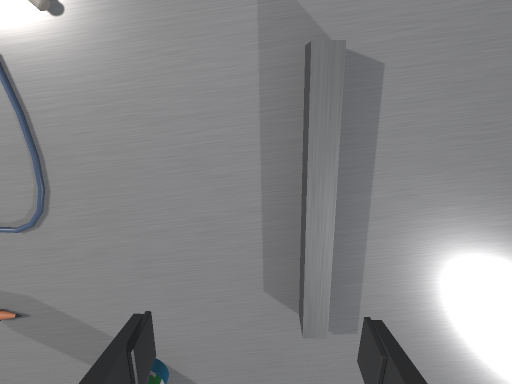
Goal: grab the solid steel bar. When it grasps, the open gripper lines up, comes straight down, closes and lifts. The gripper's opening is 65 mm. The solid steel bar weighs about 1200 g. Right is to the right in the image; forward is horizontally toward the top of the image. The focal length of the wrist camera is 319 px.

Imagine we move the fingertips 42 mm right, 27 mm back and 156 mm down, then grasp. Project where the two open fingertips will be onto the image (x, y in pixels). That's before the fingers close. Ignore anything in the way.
[271, 214] and [352, 216]

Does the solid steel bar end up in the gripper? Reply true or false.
true
